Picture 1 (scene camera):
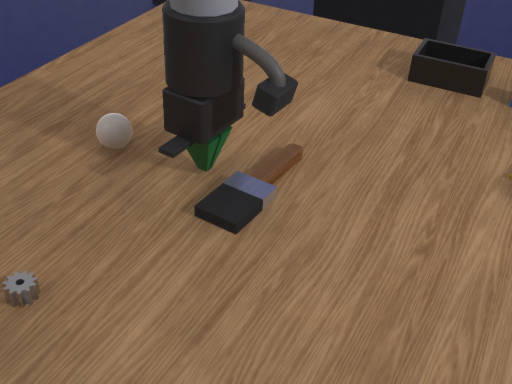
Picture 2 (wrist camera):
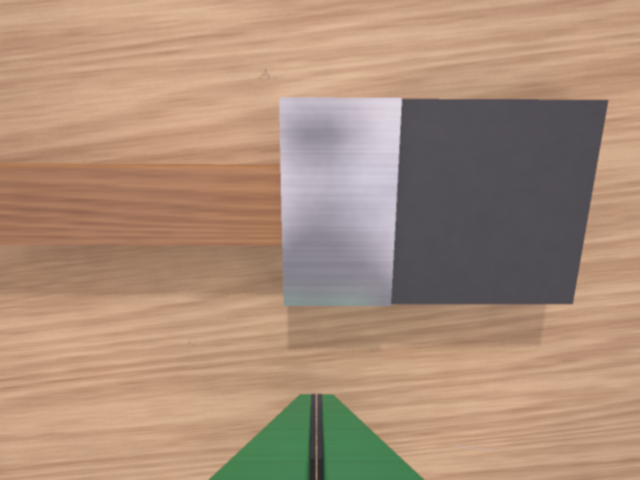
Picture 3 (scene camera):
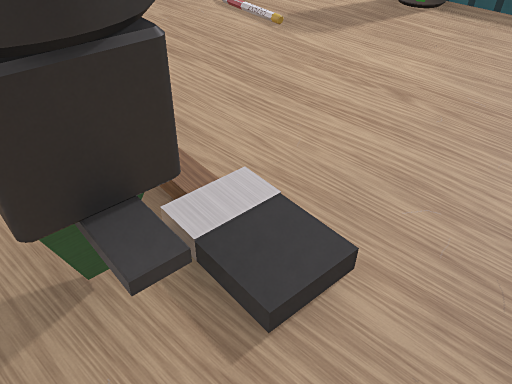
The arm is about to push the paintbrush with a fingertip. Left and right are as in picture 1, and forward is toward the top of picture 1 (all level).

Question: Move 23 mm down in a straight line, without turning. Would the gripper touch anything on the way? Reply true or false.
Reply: true
